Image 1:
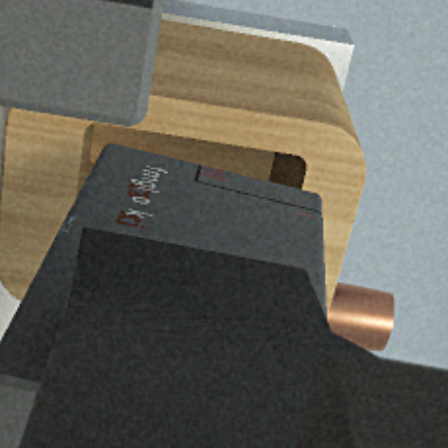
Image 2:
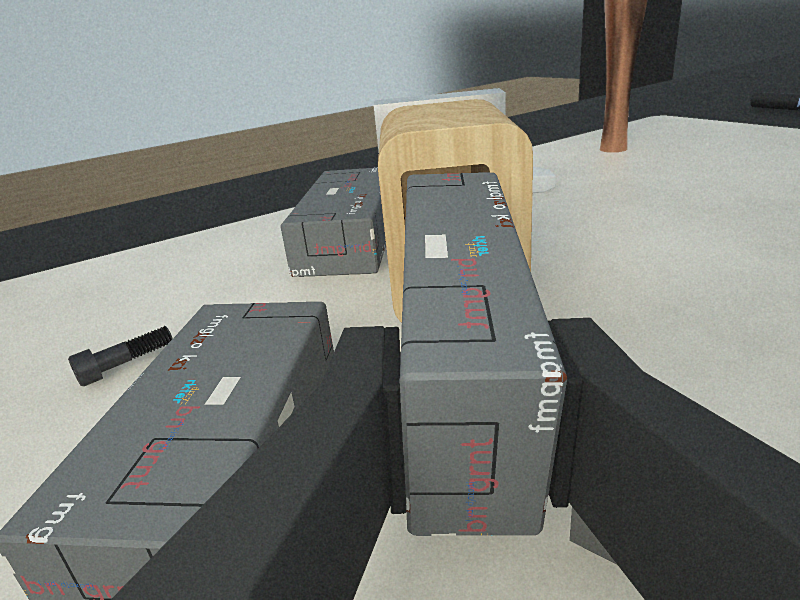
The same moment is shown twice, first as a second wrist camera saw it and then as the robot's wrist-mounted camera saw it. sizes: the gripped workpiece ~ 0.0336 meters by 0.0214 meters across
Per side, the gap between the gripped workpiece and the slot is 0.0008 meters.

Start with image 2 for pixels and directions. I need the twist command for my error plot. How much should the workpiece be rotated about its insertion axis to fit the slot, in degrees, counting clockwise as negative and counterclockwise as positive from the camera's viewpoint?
3.0°
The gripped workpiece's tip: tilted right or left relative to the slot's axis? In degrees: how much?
right, 3.8°
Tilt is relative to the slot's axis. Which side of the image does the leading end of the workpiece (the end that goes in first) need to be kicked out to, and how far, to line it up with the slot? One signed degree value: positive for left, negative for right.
3.8°
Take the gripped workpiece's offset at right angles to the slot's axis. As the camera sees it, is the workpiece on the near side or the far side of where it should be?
the near side
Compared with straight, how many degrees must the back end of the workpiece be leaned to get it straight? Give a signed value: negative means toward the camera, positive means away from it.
-4.7°
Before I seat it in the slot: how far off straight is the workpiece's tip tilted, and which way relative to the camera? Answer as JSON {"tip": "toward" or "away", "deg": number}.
{"tip": "toward", "deg": 4.7}
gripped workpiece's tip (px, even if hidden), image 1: [198, 232]
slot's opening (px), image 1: [185, 207]
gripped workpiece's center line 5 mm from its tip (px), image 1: [195, 244]
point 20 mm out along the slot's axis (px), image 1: [184, 263]
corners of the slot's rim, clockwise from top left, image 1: [85, 120], [309, 157], [277, 287], [69, 255]
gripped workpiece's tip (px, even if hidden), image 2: [451, 236]
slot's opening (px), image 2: [448, 232]
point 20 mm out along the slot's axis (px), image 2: [456, 261]
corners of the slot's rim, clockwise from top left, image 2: [399, 171], [489, 163], [491, 287], [411, 294]
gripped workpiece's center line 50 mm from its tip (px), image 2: [466, 361]
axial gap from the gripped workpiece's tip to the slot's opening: 8.5 mm
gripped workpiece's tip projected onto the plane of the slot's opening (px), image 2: [448, 225]
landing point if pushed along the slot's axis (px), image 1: [198, 210]
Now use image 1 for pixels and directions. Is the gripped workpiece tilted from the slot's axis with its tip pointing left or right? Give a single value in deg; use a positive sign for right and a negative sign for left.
4.8
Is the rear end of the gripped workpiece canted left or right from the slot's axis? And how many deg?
left, 4.8°
